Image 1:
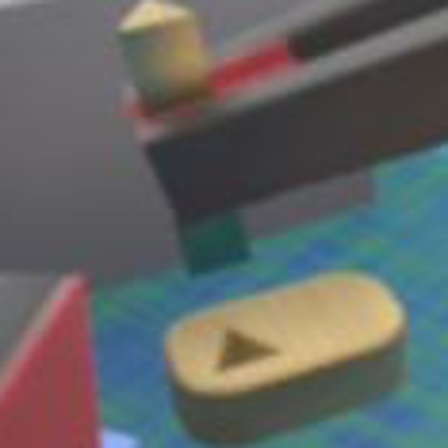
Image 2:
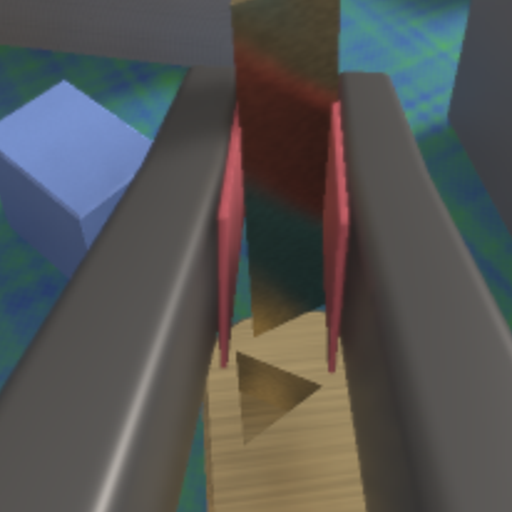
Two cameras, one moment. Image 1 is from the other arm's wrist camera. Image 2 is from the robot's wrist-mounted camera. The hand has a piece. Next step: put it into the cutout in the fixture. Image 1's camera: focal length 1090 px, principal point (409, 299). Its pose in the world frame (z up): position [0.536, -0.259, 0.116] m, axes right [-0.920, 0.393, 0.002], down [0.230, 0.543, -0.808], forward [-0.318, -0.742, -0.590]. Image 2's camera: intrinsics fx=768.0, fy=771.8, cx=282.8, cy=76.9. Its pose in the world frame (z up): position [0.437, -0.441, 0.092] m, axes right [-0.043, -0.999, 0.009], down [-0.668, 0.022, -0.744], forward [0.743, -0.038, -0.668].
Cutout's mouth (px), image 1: (242, 351)
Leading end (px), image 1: (217, 259)
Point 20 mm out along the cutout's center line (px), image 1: (234, 275)
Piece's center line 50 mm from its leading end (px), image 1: (158, 36)
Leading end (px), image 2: (281, 300)
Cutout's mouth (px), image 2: (267, 392)
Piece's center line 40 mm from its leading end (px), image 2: (274, 81)
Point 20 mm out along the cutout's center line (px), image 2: (267, 329)
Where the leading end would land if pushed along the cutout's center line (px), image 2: (280, 377)
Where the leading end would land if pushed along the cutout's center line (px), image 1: (228, 347)

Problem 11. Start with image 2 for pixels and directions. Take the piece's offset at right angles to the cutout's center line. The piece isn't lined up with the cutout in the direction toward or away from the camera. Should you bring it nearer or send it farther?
Nearer

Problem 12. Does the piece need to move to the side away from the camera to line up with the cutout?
No

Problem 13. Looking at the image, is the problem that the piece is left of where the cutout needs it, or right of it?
It's right of it.

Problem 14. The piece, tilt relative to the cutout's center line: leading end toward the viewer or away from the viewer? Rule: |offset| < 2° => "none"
Toward

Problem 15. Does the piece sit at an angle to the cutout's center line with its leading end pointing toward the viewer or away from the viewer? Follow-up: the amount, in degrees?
Toward, 6.4°

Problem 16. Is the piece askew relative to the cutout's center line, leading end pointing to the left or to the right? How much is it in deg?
Right, 1.7°

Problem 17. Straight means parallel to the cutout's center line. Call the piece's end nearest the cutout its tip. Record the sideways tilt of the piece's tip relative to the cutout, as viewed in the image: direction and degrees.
Right, 1.7°

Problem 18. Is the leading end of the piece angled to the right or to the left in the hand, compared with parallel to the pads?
Right

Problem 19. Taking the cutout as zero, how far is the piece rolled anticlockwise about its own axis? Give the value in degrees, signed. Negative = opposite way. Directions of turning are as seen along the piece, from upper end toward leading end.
-9.0
